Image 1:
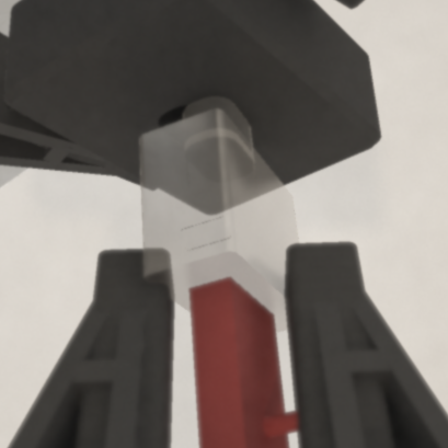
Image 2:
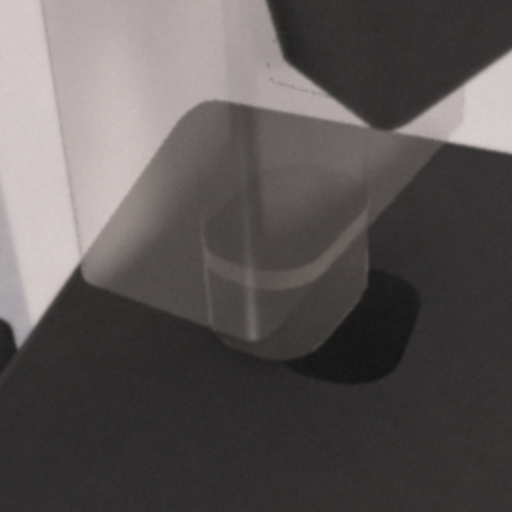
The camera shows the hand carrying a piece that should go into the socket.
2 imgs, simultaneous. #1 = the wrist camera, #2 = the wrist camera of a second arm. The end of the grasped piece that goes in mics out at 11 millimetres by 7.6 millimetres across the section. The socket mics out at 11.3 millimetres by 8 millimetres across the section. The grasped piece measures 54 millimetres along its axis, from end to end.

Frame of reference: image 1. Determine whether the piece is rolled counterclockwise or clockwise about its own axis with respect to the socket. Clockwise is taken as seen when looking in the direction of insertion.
Clockwise
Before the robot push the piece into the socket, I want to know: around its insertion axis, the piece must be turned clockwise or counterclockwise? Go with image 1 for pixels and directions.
Counterclockwise
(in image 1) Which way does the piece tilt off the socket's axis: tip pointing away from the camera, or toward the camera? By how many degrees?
Away, 2 degrees
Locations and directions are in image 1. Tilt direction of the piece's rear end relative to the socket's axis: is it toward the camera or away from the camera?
Toward
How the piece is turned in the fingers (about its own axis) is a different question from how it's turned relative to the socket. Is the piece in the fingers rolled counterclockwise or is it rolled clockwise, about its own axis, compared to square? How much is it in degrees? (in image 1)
Counterclockwise, 24 degrees
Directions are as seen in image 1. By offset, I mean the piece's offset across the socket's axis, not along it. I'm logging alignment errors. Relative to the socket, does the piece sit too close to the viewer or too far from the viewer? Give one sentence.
It sits too close to the viewer.
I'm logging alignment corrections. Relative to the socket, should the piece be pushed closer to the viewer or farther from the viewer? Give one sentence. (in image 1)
It should be pushed farther from the viewer.
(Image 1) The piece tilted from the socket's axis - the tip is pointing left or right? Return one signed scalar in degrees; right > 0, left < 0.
-2
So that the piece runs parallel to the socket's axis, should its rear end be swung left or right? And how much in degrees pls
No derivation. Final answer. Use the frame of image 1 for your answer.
Left, 2 degrees
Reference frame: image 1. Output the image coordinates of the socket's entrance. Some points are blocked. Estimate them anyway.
(195, 128)
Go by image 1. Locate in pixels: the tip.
(216, 120)
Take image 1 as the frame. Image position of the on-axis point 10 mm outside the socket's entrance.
(198, 188)
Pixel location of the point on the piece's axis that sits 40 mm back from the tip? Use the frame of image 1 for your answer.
(241, 392)
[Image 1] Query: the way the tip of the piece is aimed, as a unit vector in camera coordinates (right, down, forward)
[-0.09, -0.88, 0.47]
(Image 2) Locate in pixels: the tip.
(289, 304)
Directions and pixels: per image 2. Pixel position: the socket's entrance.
(348, 322)
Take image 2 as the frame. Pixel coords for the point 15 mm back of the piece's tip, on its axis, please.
(282, 94)
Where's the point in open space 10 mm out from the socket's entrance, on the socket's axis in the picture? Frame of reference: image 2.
(355, 188)
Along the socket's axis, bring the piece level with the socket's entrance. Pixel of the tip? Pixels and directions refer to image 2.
(289, 308)
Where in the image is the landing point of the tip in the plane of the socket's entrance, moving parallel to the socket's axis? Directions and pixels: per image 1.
(216, 117)
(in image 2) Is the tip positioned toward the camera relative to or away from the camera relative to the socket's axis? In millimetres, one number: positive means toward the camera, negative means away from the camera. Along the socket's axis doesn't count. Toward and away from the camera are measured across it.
-1.1
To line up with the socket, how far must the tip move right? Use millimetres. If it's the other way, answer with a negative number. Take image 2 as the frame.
3.7
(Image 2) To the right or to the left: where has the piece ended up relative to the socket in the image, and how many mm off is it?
To the left, 3.7 mm
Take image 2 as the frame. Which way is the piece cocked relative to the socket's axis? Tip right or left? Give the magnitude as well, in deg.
Right, 3 degrees
